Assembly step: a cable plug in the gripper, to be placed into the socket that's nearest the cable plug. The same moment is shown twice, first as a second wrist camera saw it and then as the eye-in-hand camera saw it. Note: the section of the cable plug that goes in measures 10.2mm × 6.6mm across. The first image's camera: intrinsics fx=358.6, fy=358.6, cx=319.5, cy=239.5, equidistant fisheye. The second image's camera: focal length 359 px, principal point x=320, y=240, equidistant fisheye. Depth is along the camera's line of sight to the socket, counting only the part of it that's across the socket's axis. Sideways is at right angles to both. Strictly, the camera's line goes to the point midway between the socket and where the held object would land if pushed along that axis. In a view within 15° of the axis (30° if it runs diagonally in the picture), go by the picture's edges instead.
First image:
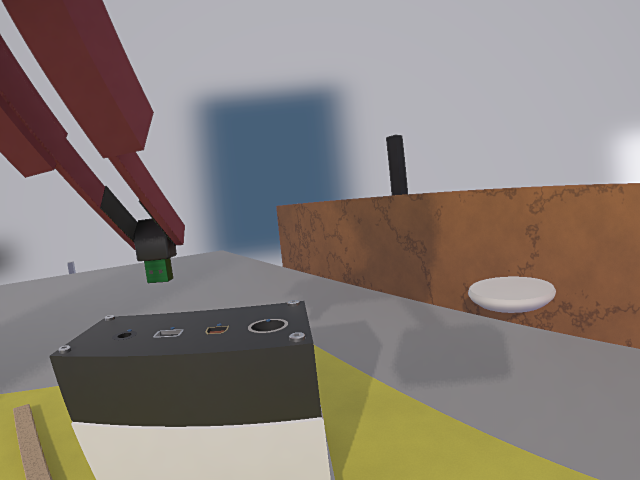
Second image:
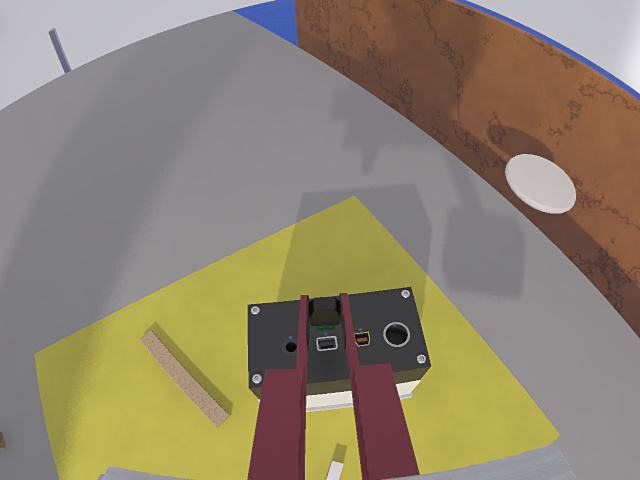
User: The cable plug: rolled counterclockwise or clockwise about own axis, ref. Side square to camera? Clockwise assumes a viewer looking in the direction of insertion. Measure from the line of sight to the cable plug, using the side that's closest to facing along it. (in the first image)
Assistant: clockwise
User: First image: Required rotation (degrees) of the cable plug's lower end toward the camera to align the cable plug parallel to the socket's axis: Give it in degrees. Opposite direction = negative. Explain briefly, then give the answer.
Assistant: If it were straight, the cable plug would be seen about 80° from end-on
It's seen about 81° from end-on
Its top leans 81 - 80 = 1° away from the camera, so its lower end points toward the camera
So: -1
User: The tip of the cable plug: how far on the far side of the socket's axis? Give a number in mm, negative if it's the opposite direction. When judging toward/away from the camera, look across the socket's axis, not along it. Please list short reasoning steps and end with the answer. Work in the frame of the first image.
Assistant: The first image: lower end at x=160, y=281, socket at x=168, y=333
The second image: lower end at x=325, y=325, socket at x=326, y=343
Let g be the gap along the axis, d the offset away from the first image's camera, and s the offset to the right in the first image
s ≈ 0.8 mm
In the first image it looks 22.5 mm out along the axis: 0.95 g + 0.3 d = 22.5
In the second image it looks 10.5 mm out along the axis: 0.36 g + 0.84 d + 0.4 s = 10.5
Solving: g = 23.0 mm, d = 2.3 mm
So: 2.3
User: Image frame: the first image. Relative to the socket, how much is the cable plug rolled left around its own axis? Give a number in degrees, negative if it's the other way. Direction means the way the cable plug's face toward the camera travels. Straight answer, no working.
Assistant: 4
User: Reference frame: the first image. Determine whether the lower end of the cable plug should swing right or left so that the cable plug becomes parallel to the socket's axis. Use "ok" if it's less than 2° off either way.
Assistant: ok
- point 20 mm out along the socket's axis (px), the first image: x=159, y=288
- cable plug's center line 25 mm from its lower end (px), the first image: x=152, y=222
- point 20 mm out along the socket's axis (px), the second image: x=326, y=330
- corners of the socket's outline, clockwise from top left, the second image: x=317, y=339, x=334, y=337, x=336, y=347, x=318, y=349
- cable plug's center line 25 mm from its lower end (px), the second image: x=324, y=304
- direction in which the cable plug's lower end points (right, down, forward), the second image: [0.03, 0.61, 0.79]
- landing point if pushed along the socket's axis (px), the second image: x=326, y=339
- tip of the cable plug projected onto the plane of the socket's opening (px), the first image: x=169, y=331
